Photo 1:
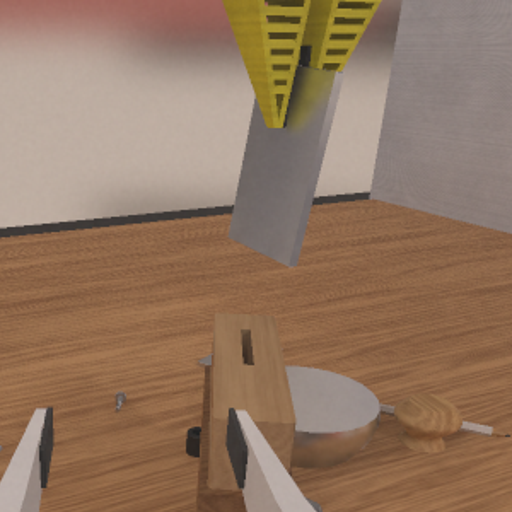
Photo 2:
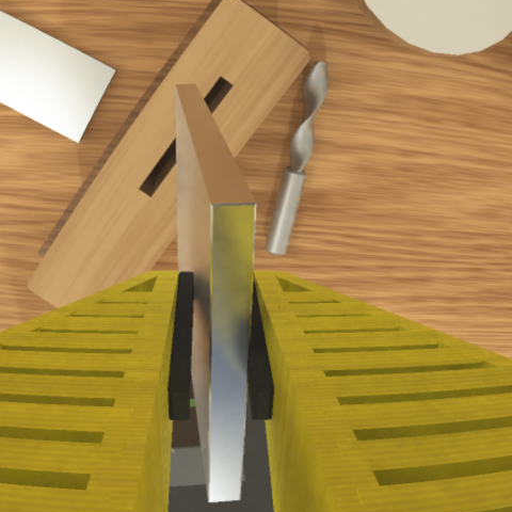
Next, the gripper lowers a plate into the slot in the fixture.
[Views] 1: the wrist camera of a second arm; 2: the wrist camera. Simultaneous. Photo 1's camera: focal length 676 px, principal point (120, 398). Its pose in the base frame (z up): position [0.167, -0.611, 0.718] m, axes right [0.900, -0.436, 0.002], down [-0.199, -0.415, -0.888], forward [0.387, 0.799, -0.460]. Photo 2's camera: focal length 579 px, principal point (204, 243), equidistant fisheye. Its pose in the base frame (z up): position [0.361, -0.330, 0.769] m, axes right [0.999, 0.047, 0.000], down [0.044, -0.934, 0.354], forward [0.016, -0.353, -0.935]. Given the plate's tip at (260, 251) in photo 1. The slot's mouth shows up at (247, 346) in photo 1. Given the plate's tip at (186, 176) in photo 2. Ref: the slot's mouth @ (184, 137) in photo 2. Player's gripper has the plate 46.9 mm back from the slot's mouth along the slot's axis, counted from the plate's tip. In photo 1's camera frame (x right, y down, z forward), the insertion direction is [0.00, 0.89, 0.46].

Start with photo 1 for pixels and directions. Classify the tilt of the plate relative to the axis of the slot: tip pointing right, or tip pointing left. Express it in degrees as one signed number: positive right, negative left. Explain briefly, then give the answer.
Tip at (260, 251)
50 mm back along its center line: (285, 136)
If it were straight, that would be at (271, 134)
The difference has a component of 14.0 px right
At about 2.41 px/mm, that's 14.0 / 2.41 = 5.8 mm
Its rear end leans asin(5.8 / 50) = 7° that way, so its tip points left
=> -7
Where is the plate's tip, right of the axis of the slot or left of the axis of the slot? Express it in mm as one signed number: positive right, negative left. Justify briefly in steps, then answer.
Tip at (260, 251), slot at (247, 346)
Gap along the axis ≈ 46.9 mm
Pushed straight in, it lands at (251, 345)
Its miss has a component of 4.2 px right
Scale that way ≈ 2.07 px/mm
Offset = 4.2 / 2.07 = 2.0 mm
=> +2.0
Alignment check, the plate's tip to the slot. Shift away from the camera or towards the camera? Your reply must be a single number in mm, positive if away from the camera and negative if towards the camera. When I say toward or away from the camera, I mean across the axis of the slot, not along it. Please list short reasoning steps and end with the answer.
Tip at (260, 251), slot at (247, 346)
Gap along the axis ≈ 46.9 mm
Pushed straight in, it lands at (251, 345)
Its miss has a component of 0.4 px away from the camera
Scale that way ≈ 0.78 px/mm
Offset = 0.4 / 0.78 = 0.5 mm
=> -0.5
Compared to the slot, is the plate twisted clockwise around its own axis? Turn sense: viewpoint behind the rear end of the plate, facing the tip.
No
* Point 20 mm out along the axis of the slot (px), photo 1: (250, 307)
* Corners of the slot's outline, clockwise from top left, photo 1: (240, 329), (250, 329), (254, 365), (243, 364)
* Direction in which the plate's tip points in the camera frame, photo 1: [-0.12, 0.87, 0.47]
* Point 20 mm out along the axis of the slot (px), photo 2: (182, 150)
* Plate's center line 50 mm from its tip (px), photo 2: (206, 275)
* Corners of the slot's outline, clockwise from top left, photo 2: (220, 75), (233, 85), (151, 197), (138, 188)
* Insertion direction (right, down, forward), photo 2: [0.00, -0.35, 0.94]
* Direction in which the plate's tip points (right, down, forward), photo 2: [-0.09, -0.42, 0.90]
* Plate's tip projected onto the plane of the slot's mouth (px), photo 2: (190, 140)
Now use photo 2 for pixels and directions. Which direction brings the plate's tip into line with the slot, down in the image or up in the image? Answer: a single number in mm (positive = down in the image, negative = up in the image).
-0.9
